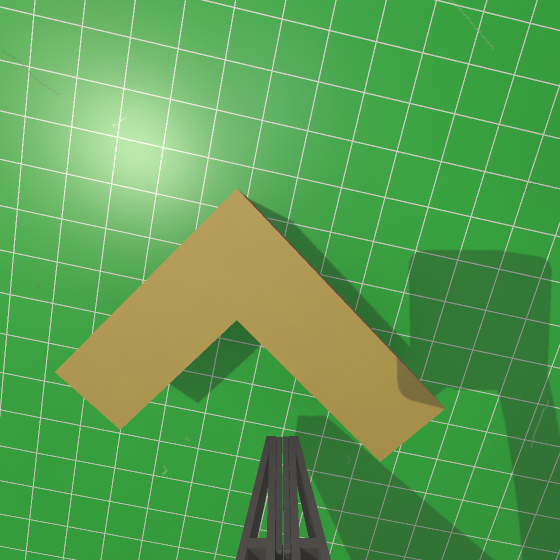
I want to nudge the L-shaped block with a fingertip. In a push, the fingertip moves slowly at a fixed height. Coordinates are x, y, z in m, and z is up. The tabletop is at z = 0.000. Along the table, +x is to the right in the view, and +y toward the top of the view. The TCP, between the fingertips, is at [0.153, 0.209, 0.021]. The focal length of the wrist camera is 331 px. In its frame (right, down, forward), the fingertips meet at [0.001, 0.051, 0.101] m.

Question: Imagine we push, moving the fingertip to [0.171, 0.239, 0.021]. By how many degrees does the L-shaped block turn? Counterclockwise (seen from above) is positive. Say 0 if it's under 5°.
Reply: 22

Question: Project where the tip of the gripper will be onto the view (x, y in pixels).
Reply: [345, 354]
